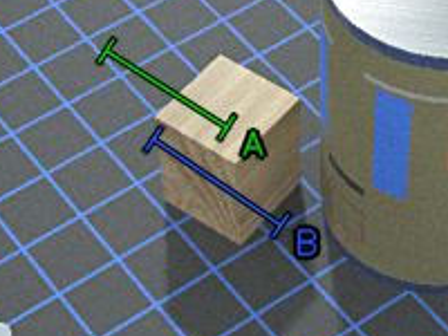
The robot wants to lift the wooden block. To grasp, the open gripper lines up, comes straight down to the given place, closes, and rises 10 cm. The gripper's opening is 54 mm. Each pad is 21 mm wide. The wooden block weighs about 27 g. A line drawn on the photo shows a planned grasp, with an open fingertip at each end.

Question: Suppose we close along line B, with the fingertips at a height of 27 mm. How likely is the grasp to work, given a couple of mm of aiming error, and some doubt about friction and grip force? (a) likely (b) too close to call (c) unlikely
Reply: a
